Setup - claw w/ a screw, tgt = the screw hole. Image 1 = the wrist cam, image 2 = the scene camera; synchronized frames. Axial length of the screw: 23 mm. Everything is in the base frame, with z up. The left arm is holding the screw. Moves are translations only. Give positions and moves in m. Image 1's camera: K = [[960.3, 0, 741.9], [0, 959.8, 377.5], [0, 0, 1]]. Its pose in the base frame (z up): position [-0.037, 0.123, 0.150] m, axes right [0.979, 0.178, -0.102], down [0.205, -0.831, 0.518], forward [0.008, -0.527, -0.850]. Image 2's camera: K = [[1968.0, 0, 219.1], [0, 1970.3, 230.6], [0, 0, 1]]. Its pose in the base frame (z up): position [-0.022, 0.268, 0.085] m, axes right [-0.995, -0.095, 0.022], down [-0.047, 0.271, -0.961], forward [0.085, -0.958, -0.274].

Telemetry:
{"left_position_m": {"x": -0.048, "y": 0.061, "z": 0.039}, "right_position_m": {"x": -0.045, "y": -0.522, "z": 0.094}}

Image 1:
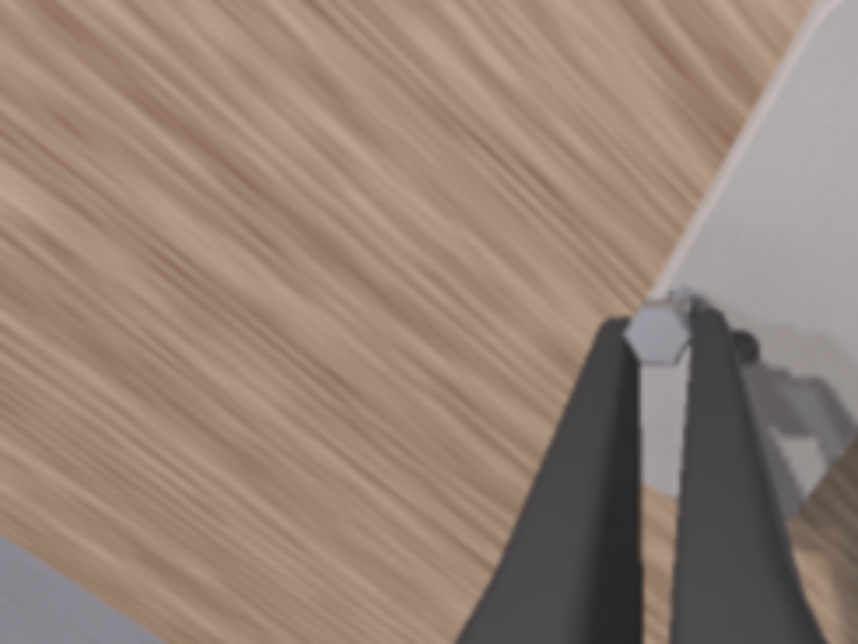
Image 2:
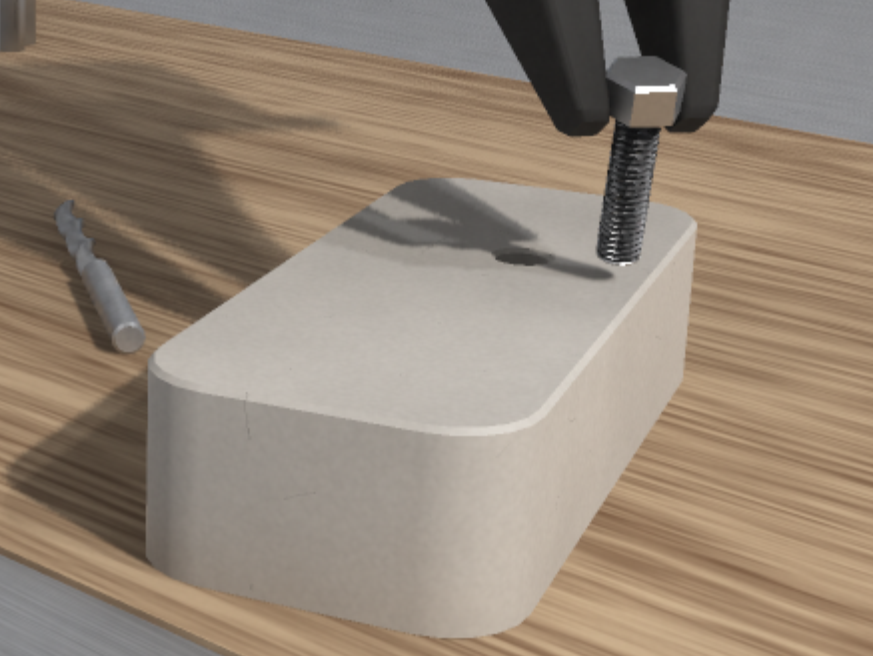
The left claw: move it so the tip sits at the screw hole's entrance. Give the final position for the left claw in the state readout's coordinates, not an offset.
{"x": -0.038, "y": 0.053, "z": 0.036}

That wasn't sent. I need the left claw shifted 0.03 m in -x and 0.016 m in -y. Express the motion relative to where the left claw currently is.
{"x": -0.030, "y": -0.016, "z": 0.000}
